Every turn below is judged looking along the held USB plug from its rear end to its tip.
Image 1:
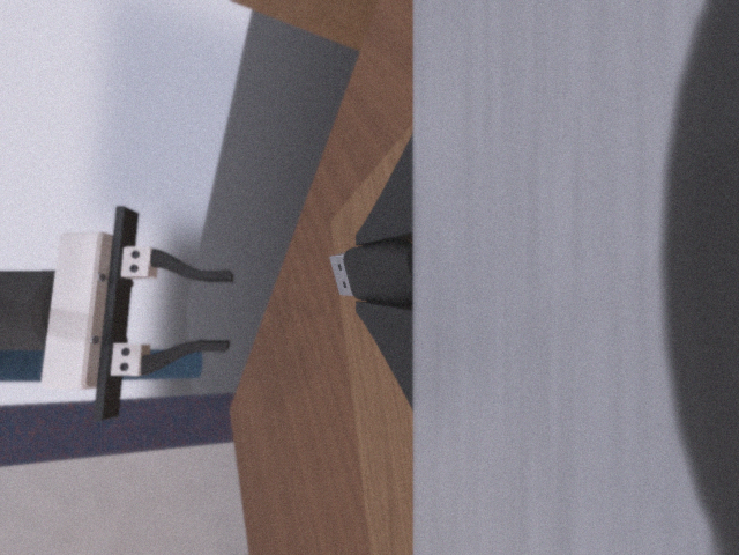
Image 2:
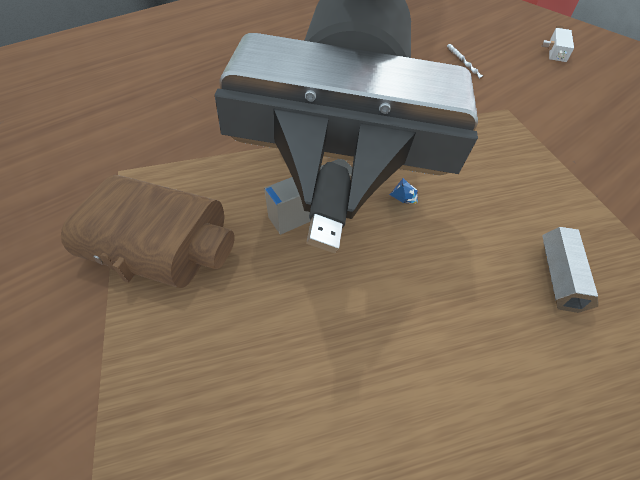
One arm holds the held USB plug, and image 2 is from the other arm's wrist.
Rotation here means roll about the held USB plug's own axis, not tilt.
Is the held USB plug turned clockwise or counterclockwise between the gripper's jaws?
counterclockwise
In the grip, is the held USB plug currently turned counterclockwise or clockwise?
counterclockwise
